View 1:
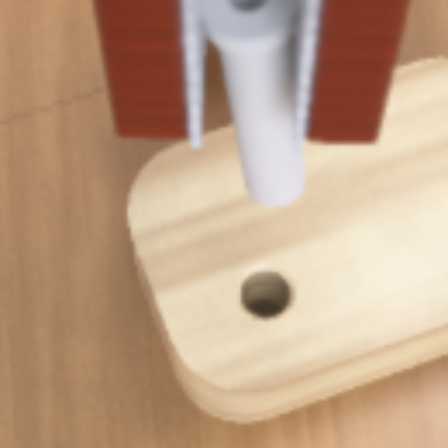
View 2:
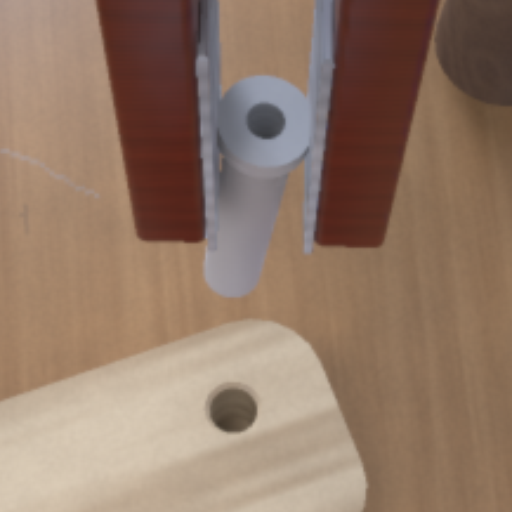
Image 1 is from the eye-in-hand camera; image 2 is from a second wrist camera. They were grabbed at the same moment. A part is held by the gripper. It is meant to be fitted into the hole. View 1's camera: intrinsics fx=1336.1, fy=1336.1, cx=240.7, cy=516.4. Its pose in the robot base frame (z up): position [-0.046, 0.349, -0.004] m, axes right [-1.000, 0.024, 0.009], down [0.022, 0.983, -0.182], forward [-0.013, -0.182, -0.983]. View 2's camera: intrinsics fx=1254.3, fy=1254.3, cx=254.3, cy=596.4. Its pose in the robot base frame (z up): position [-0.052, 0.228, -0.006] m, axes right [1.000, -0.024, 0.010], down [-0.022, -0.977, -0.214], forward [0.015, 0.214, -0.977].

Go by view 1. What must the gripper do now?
Tilt the part's rear end 6° to the right and 3° toward the viewer, pivoting on its tip. Move the part 1.6 mm away from the viewer. Then slide it straight in.
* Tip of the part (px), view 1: [274, 179]
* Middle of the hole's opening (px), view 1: [265, 292]
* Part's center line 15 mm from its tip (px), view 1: [263, 100]
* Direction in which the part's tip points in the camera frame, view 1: [0.09, 0.24, 0.97]
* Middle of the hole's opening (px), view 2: [233, 408]
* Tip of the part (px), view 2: [231, 270]
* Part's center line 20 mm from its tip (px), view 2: [252, 181]
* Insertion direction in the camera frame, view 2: [-0.01, 0.21, 0.98]
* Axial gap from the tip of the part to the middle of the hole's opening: 37.3 mm
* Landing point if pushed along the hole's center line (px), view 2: [234, 397]
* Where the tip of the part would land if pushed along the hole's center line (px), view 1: [265, 303]
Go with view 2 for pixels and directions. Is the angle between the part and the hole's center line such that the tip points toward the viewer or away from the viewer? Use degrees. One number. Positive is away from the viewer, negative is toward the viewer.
3
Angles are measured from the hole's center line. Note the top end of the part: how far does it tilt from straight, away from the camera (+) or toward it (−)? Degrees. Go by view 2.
-3°
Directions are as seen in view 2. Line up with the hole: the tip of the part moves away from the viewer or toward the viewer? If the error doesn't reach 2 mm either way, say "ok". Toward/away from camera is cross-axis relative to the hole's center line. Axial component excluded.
ok
